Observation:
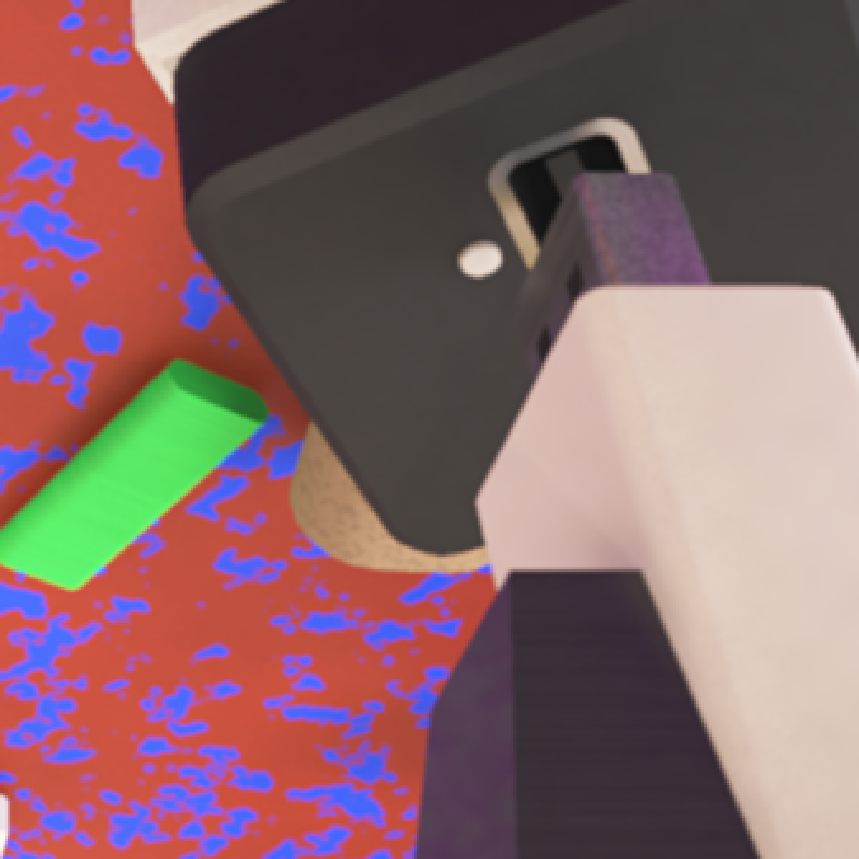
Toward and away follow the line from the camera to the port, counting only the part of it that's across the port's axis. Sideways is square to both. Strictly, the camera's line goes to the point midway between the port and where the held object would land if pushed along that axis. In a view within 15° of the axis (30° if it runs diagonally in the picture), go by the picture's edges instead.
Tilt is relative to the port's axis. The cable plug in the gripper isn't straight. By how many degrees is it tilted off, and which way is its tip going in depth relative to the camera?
5°, tip toward the camera
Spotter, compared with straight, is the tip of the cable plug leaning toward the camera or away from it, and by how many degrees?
Toward the camera, 5°
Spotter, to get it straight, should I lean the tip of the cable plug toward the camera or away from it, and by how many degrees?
Away from the camera, 5°
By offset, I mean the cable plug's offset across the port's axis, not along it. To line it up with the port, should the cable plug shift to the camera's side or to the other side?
the other side
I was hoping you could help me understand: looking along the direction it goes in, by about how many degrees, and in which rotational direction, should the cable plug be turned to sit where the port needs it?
33° counterclockwise
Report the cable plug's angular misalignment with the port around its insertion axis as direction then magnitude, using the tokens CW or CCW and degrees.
CW 33
